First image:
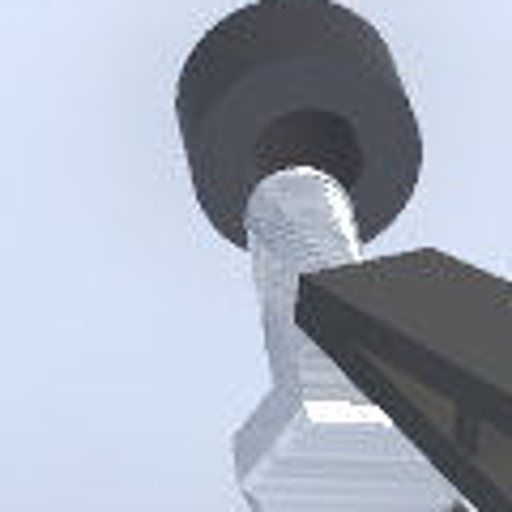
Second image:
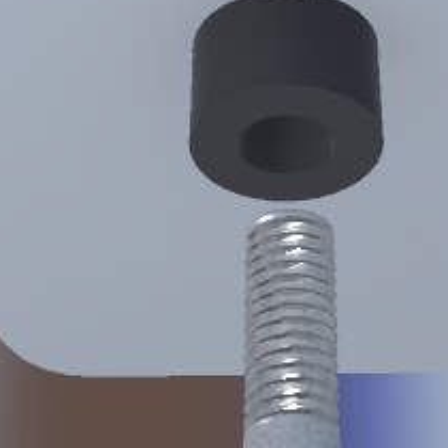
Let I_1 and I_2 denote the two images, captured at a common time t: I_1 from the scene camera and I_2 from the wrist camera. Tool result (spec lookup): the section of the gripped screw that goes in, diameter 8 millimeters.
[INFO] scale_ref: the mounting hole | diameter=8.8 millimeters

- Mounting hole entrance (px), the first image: (307, 161)
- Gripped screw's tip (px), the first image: (297, 212)
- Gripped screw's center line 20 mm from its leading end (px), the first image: (325, 354)
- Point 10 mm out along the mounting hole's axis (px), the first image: (327, 225)
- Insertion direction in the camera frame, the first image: [-0.13, -0.43, 0.89]
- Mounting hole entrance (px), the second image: (286, 145)
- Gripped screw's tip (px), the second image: (289, 231)
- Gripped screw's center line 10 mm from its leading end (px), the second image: (290, 339)
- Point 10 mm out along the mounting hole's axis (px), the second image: (287, 243)
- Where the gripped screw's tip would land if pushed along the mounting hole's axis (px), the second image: (289, 156)
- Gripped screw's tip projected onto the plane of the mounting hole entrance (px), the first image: (283, 163)
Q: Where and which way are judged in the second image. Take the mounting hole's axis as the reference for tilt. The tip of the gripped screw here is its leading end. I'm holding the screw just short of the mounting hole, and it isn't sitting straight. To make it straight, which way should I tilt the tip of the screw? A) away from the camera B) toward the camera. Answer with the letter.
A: A
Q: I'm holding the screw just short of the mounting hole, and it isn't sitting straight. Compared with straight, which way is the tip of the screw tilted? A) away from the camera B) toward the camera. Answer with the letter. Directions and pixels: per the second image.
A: B
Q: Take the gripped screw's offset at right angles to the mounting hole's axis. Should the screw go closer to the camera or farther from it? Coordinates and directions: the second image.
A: Closer
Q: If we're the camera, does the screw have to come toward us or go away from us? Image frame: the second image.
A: toward us
